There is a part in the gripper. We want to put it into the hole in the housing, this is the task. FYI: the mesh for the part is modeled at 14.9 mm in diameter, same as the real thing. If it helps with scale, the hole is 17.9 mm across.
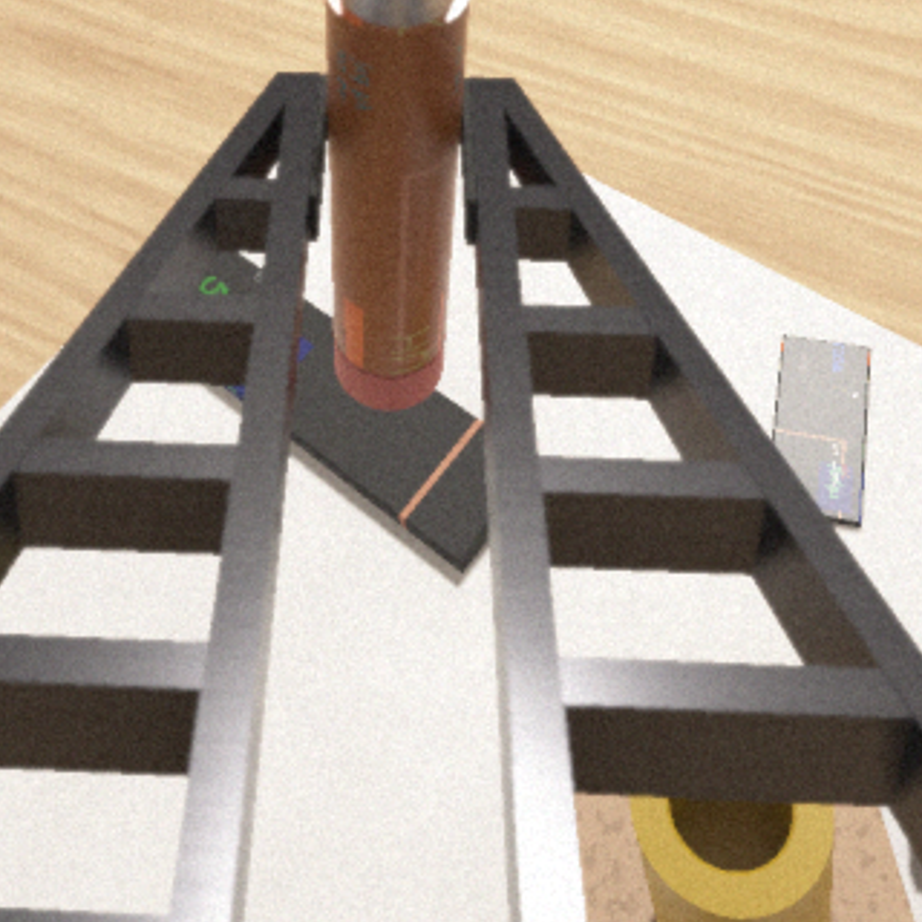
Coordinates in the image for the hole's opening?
x=729, y=801
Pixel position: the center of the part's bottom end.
x=388, y=363
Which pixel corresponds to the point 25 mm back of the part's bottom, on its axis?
x=391, y=257
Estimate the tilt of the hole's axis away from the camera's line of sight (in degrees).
16
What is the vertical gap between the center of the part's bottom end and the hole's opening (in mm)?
74.3
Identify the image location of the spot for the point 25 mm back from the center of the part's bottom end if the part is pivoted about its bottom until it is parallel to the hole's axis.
x=351, y=258
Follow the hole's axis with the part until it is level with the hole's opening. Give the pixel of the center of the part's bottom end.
x=471, y=594
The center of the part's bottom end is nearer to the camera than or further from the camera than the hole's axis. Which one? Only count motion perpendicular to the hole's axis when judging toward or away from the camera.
further
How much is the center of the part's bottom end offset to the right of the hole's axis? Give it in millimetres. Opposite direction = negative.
-31.6
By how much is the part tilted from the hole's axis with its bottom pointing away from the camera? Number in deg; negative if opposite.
2
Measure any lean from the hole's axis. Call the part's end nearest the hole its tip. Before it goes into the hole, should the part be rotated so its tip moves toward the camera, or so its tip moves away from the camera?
It should be rotated so its tip moves toward the camera.
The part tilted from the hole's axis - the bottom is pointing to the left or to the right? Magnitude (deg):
11° left
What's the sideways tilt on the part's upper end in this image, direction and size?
Right, 11°
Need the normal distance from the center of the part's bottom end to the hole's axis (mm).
49.7
